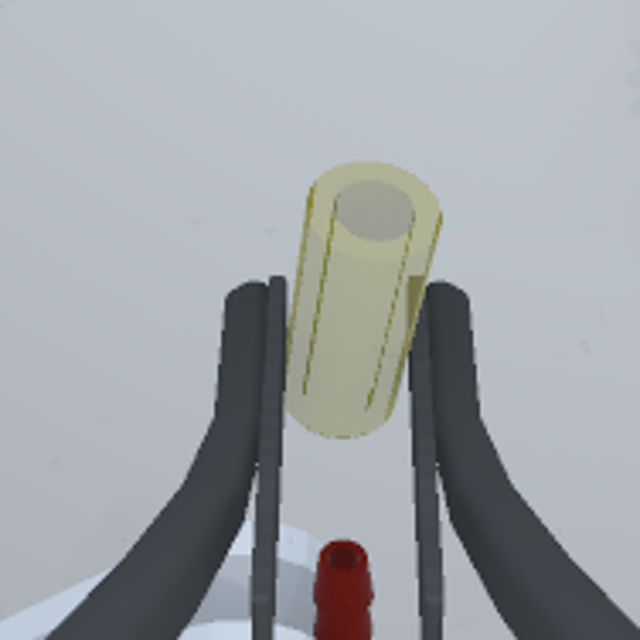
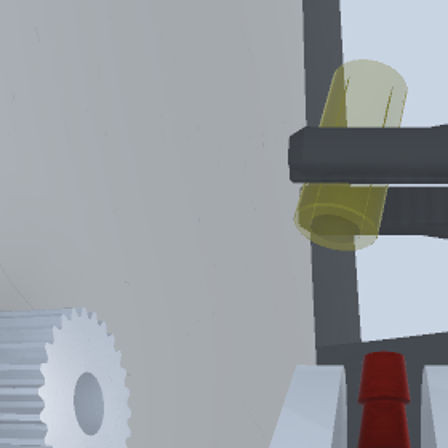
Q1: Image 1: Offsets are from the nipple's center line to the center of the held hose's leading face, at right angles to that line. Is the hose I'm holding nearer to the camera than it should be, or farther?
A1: It's farther than it should be.
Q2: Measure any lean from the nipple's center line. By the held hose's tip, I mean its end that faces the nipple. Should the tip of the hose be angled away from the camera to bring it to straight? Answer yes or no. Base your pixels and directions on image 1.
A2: no
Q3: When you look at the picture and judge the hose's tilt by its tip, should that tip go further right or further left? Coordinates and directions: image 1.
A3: The tip should go further right.
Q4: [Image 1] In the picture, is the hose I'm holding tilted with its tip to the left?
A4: Yes
